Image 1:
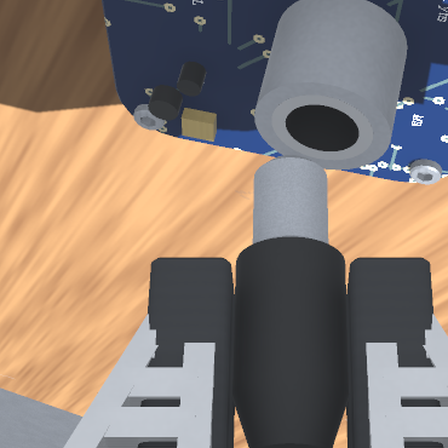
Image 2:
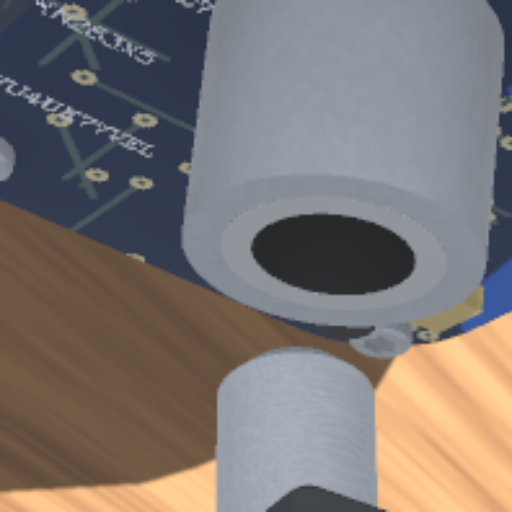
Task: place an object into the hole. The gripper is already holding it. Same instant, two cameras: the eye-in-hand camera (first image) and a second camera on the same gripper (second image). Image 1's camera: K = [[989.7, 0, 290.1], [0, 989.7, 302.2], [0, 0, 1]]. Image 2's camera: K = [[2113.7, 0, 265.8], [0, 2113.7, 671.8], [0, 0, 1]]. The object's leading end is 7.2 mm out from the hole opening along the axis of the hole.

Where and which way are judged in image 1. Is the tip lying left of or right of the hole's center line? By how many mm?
left, 3 mm

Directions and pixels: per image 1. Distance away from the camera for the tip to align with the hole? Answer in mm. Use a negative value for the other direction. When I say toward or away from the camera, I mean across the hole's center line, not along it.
0

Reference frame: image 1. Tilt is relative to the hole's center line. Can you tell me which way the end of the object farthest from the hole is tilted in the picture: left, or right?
Right

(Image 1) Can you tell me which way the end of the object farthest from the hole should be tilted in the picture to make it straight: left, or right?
Left
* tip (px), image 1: [290, 169]
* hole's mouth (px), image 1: [322, 128]
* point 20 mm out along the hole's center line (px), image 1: [292, 258]
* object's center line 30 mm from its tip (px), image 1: [290, 386]
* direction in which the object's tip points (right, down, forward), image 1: [0.00, -0.89, 0.45]
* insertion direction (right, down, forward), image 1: [0.19, -0.87, 0.44]
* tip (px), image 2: [295, 379]
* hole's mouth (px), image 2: [333, 255]
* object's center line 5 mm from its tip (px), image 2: [296, 449]
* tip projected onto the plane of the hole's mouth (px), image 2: [307, 272]
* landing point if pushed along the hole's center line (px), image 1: [301, 125]

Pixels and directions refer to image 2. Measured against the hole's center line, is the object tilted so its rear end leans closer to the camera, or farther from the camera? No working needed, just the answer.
closer

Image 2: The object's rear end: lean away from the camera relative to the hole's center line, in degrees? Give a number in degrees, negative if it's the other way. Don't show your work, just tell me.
-10
